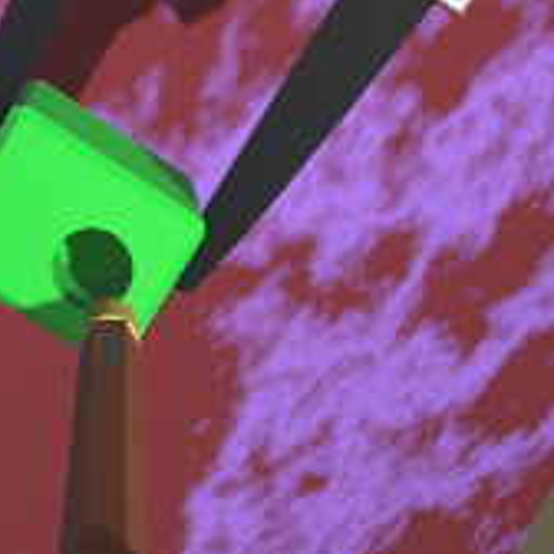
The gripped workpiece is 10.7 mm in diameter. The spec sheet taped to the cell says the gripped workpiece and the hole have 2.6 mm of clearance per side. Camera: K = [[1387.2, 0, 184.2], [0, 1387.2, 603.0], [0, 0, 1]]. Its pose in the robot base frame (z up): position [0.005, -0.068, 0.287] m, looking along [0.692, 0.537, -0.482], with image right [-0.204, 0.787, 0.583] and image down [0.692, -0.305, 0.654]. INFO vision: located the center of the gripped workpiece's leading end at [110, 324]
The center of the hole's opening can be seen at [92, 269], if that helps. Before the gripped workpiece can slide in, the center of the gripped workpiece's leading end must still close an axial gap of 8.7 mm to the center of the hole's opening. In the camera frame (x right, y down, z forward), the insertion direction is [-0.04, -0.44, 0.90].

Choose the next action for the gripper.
Shift the gripped workpiece 3 mm left and 9 mm up in the image. Then push it straight in.

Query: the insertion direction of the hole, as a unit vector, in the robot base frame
[0.33, 0.58, -0.74]

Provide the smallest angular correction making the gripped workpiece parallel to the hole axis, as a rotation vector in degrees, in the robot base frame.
[0, 0, 0]

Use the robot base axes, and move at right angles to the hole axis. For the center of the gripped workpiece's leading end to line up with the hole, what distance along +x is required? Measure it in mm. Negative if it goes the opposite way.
-7
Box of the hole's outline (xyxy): [51, 228, 133, 310]
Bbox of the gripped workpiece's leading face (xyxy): [88, 302, 133, 346]
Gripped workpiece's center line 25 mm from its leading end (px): [109, 361]
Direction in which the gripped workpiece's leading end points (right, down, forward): [-0.04, -0.44, 0.90]
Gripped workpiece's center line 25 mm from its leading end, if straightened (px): [109, 361]
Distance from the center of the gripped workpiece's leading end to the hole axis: 9 mm
